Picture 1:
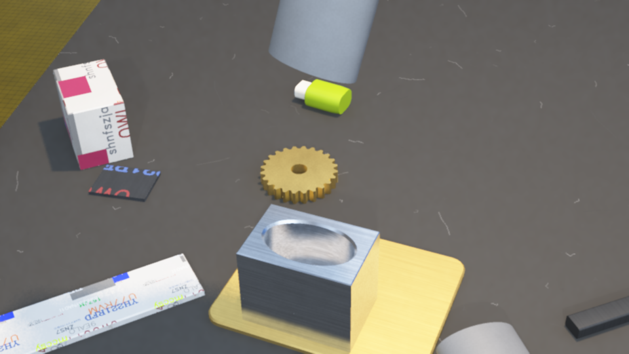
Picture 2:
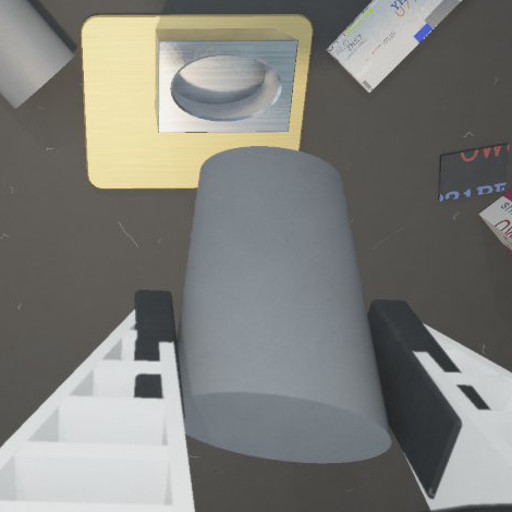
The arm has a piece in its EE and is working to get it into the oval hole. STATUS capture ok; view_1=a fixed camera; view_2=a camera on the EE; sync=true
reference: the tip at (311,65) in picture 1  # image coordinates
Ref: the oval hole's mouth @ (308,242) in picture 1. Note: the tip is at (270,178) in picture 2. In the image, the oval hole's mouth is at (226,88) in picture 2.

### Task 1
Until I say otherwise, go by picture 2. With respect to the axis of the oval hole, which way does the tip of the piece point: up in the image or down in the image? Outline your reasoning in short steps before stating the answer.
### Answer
Tip at (270,178)
50 mm back along its center line: (274,330)
If it were straight, that would be at (330,276)
The difference has a component of 61.7 px down in the image
At about 4.7 px/mm, that's 61.7 / 4.7 = 13.1 mm
Its back end leans asin(13.1 / 50) = 15° that way, so its tip points up in the image
Final answer: Up

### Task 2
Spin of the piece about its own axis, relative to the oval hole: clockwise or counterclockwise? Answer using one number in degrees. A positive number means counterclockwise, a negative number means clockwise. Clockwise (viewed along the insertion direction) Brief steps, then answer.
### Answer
Across its tip, its midline runs from (201,170) to (340,187)
Matched to the oval hole, that would run from (200,174) to (341,183)
So it's rolled about 3° clockwise
Final answer: -3

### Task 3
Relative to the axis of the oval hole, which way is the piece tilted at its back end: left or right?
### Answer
Left

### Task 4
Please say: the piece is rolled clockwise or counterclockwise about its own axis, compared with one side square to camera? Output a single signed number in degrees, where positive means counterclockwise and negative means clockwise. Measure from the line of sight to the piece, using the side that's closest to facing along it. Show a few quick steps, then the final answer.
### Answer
Across its tip, its midline runs from (201,170) to (340,187)
Square to the camera, that would run from (201,182) to (342,175)
So it's rolled about 11° clockwise
Final answer: -11

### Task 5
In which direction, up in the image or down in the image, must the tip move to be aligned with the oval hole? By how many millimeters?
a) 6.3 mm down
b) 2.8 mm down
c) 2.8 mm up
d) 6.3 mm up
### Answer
d
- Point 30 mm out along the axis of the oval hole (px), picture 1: (307,187)
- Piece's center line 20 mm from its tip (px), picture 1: (324,14)
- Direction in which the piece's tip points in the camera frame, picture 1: [-0.24, 0.86, 0.45]
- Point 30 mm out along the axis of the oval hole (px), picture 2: (238,106)
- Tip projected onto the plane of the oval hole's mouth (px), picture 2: (224,104)
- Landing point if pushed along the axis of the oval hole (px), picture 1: (315,233)
